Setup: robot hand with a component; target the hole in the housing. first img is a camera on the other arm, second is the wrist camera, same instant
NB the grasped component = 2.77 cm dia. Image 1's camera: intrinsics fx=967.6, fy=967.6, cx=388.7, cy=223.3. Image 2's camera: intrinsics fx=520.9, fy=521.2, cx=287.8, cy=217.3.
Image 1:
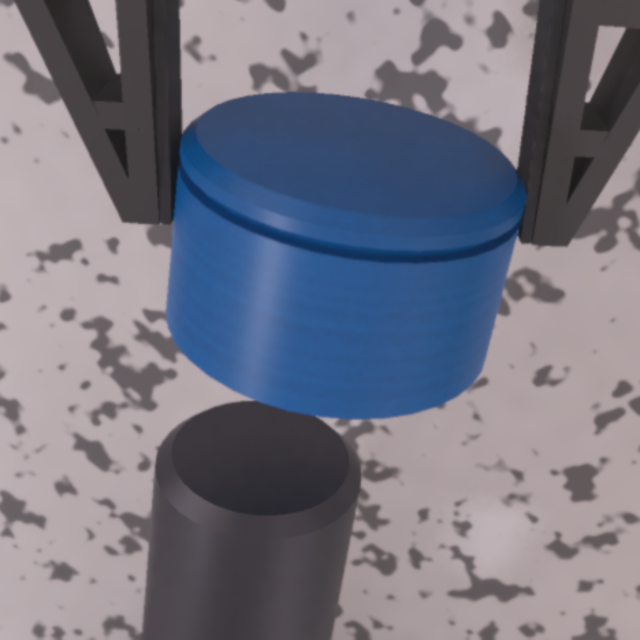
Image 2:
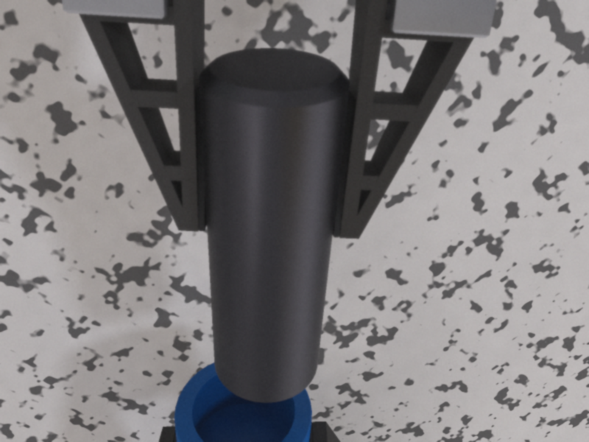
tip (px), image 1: (261,453)
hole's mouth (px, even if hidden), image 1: (328,323)
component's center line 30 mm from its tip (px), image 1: (240,616)
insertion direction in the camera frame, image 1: [0.17, -0.89, -0.41]
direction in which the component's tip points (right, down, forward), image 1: [0.16, -0.90, -0.41]
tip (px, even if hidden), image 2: (266,363)
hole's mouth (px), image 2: (244,408)
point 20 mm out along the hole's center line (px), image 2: (244,363)
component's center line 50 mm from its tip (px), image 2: (270,209)
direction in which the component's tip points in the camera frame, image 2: [-0.04, 0.82, 0.57]
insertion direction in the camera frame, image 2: [-0.06, 0.82, 0.57]
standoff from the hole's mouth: 21 mm
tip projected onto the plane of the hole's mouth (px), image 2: (264,411)
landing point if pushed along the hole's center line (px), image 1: (281,318)

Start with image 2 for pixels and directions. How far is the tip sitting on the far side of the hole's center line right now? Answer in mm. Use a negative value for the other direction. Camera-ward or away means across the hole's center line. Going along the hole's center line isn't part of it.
-1

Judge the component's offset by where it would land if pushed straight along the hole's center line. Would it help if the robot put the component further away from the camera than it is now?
Yes

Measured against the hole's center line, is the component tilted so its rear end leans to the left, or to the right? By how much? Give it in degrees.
left, 1 degree

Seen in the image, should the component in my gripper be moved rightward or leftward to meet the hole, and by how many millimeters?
Leftward, 6 mm
